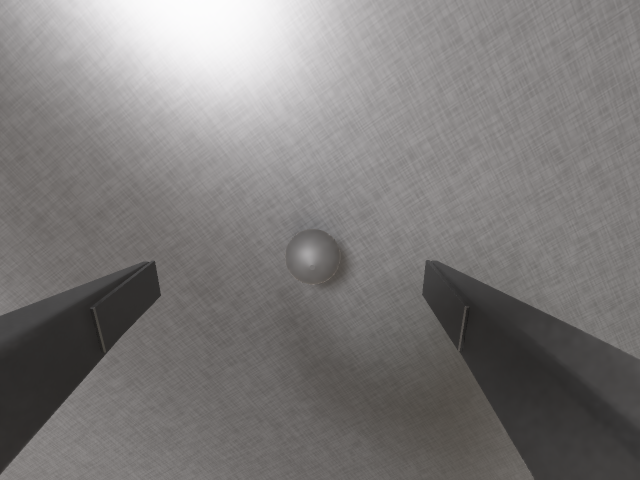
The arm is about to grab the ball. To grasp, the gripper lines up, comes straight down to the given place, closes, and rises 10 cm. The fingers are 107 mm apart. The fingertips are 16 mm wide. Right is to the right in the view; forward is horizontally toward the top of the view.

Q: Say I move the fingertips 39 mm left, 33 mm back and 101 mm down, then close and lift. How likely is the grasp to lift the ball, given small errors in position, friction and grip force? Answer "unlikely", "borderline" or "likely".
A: unlikely

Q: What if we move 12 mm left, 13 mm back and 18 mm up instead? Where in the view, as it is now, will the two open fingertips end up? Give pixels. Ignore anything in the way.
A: (107, 333) and (401, 332)

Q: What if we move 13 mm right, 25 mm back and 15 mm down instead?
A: (209, 312) and (436, 312)
